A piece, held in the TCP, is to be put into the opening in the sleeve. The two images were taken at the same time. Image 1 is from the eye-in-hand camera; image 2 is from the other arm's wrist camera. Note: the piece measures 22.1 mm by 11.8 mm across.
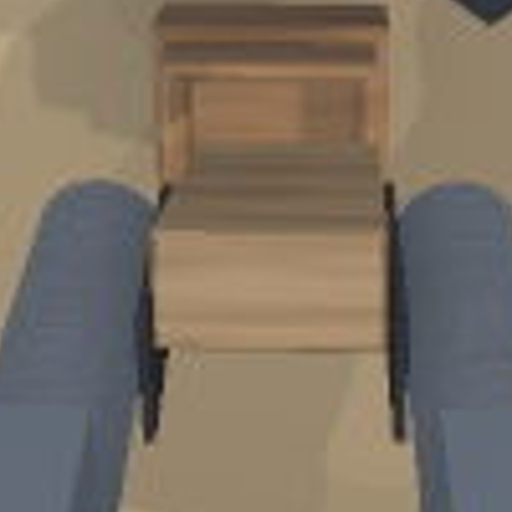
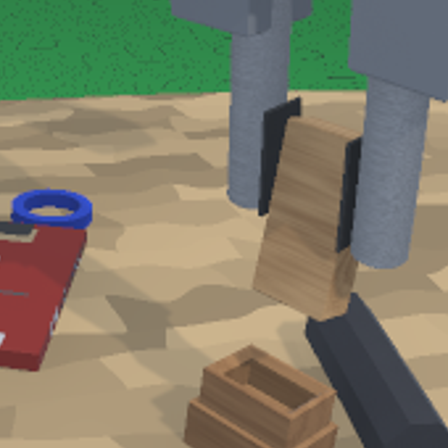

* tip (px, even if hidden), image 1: (288, 189)
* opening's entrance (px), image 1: (268, 133)
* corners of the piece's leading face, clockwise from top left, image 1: (203, 145), (374, 147), (374, 232), (203, 229)
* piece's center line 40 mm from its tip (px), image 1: (271, 279)
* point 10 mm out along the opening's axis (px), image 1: (265, 159)
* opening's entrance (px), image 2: (270, 378)
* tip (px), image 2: (298, 301)
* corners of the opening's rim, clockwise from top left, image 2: (221, 368), (252, 352), (318, 389), (288, 407)
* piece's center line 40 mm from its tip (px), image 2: (333, 149)
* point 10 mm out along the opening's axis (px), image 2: (275, 346)
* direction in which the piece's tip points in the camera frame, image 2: [-0.13, 0.92, 0.38]
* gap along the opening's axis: 25 mm
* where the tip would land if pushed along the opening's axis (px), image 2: (283, 382)
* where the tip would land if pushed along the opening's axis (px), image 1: (293, 123)
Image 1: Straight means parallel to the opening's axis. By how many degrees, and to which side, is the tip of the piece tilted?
1.7° to the right
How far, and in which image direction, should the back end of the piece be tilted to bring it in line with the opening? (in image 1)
1.7° to the right
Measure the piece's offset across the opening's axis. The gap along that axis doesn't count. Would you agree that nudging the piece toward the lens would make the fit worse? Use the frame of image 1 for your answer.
Yes
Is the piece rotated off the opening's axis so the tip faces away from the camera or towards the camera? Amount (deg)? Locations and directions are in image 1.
away, 9.0°
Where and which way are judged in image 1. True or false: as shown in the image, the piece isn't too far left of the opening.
True
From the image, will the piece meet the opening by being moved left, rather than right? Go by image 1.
Yes
